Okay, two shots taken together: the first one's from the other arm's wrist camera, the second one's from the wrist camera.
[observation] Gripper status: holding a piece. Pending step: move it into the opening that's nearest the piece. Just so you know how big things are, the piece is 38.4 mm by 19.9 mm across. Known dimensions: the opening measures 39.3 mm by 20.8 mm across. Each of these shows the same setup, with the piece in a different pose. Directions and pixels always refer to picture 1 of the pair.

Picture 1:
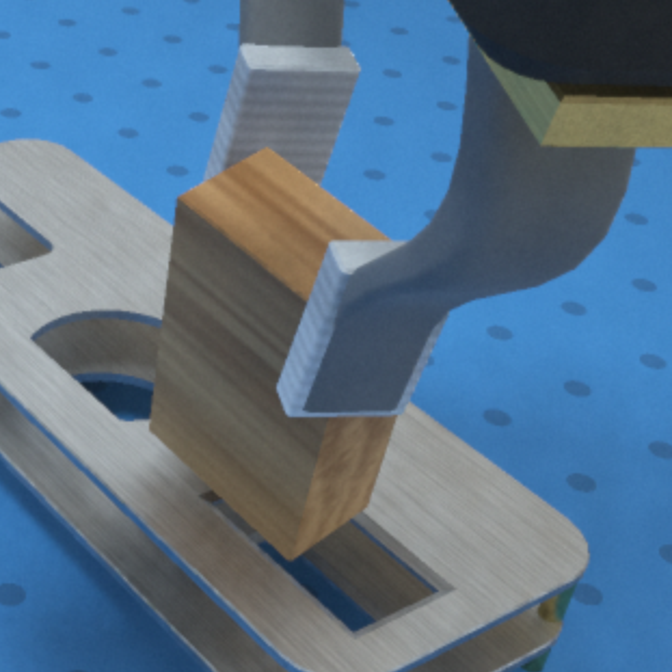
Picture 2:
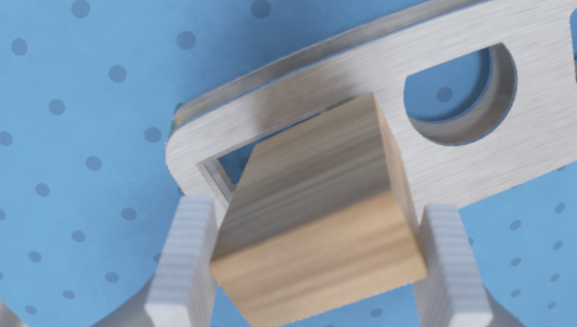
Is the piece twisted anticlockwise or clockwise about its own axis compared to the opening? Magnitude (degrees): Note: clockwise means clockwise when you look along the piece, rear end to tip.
5° anticlockwise
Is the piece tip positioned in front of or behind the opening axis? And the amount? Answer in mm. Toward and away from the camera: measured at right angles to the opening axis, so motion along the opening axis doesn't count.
9.8 mm behind
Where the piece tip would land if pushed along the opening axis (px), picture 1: (251, 491)
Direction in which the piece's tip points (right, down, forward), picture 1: [0.00, 0.61, 0.79]

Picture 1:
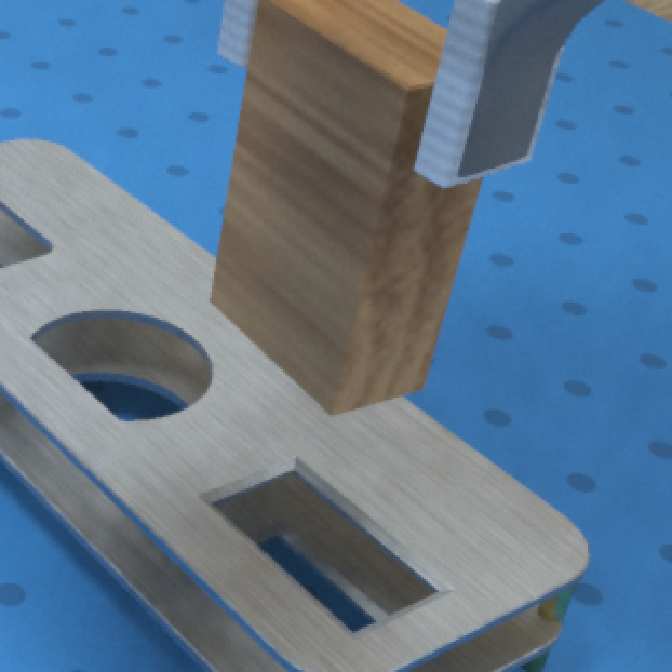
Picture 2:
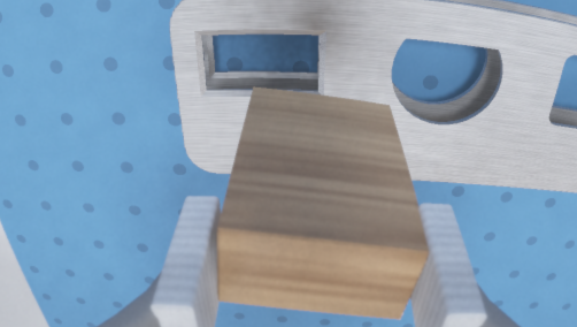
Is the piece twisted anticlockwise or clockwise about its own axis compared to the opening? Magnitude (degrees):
6° clockwise
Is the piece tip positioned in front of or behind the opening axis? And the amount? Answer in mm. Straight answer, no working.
18.0 mm behind
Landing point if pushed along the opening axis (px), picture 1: (285, 471)
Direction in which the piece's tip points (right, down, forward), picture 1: [-0.05, 0.78, 0.63]
